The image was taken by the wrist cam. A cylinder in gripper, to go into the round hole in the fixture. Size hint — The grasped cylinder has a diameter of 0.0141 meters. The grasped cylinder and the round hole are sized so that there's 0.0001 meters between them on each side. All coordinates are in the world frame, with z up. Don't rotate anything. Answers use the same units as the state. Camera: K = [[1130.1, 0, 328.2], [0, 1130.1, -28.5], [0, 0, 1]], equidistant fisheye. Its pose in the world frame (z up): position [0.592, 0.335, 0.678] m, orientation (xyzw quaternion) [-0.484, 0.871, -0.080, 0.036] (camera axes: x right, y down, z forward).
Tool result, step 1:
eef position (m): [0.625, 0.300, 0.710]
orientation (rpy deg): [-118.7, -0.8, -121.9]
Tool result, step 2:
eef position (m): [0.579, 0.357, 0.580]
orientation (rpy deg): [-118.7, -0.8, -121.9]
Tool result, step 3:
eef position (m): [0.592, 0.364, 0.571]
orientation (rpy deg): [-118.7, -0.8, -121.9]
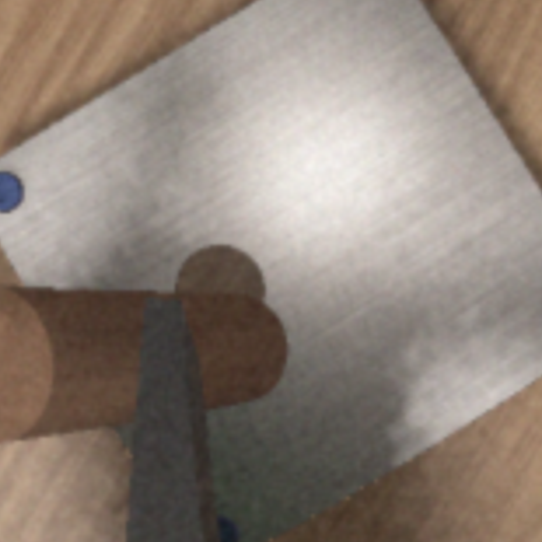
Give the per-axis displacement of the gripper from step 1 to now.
[-0.033, 0.064, -0.139]
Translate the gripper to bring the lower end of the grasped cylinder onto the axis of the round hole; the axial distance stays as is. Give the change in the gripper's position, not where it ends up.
[0.006, 0.003, 0.000]
